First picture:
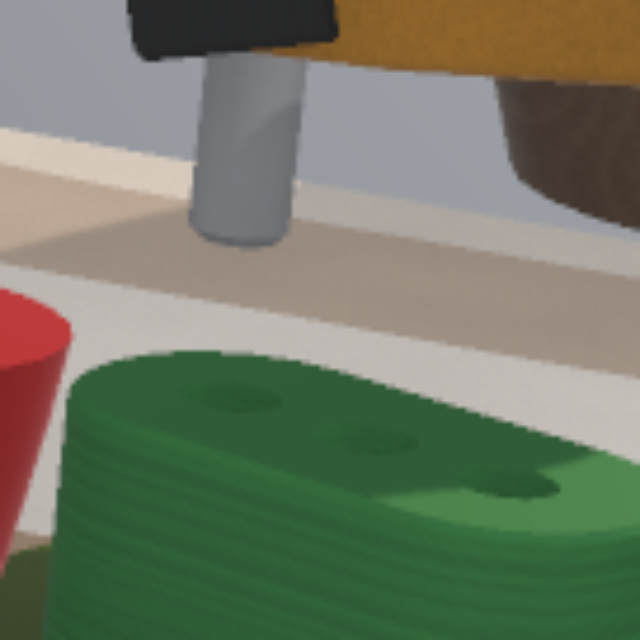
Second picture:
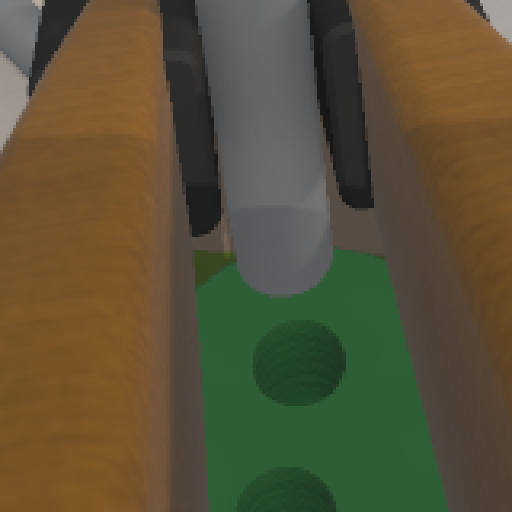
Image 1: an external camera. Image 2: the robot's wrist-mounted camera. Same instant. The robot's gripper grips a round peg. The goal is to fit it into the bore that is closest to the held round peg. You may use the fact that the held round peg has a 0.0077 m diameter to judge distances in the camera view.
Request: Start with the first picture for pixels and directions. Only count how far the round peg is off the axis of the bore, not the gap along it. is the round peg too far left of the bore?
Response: yes
